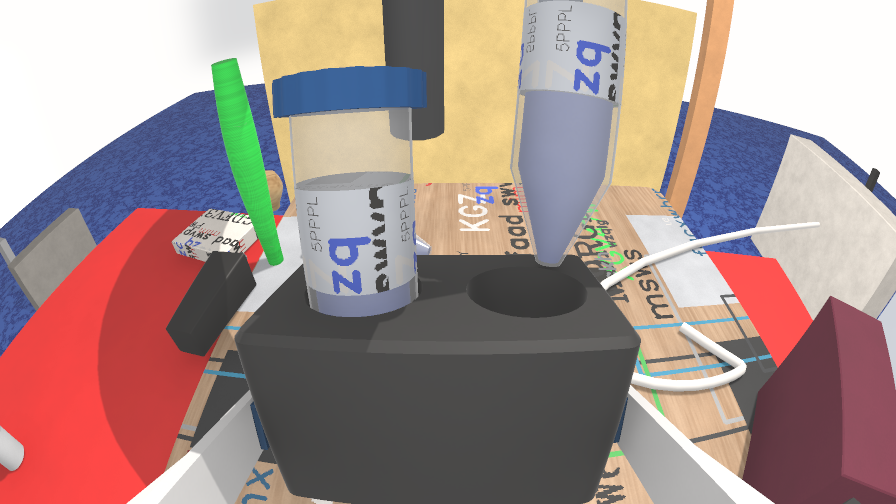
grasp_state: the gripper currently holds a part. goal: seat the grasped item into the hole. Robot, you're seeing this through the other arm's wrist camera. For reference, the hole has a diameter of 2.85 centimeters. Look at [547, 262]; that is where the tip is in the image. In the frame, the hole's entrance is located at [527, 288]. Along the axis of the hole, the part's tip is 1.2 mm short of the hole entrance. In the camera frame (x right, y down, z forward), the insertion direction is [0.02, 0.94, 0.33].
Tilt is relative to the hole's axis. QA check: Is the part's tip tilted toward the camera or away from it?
The tip is tilted 4° toward the camera.

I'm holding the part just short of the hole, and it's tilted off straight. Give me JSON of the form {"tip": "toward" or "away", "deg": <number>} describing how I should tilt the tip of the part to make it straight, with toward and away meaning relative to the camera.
{"tip": "away", "deg": 4}

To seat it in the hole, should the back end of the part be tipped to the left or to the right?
left

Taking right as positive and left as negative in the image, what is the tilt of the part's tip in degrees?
-5°

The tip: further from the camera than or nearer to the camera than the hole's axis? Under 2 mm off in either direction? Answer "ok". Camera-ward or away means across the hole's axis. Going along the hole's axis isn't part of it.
Further

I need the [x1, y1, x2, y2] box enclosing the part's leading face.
[535, 259, 559, 267]

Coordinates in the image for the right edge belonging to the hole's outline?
[587, 292]

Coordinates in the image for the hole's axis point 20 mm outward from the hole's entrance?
[531, 204]

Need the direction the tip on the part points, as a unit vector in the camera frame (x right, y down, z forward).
[-0.08, 0.95, 0.29]

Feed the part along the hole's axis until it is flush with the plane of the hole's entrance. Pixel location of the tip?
[547, 267]
